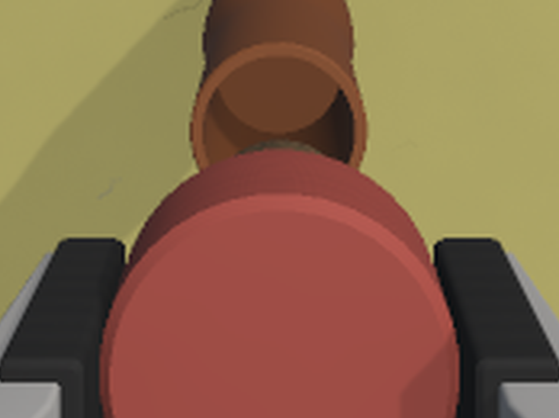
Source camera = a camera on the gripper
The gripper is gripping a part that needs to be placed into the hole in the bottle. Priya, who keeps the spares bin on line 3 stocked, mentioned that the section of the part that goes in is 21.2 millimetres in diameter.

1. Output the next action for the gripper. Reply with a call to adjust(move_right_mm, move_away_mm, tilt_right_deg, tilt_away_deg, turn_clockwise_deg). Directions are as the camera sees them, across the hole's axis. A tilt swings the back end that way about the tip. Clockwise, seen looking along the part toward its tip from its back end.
adjust(-0.1, 0.0, 0, 0, 0)

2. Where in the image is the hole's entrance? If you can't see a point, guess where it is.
[278, 132]

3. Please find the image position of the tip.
[279, 212]

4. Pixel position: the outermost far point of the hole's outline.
[278, 209]

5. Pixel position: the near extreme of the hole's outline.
[278, 55]

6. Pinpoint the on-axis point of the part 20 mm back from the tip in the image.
[279, 295]

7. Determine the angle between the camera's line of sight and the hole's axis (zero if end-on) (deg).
18 deg

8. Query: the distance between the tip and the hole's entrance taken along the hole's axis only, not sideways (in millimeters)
29 mm

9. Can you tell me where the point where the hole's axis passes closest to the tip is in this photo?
[278, 212]

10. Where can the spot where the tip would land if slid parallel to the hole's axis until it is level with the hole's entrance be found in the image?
[279, 132]

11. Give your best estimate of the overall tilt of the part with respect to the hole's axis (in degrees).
0 deg
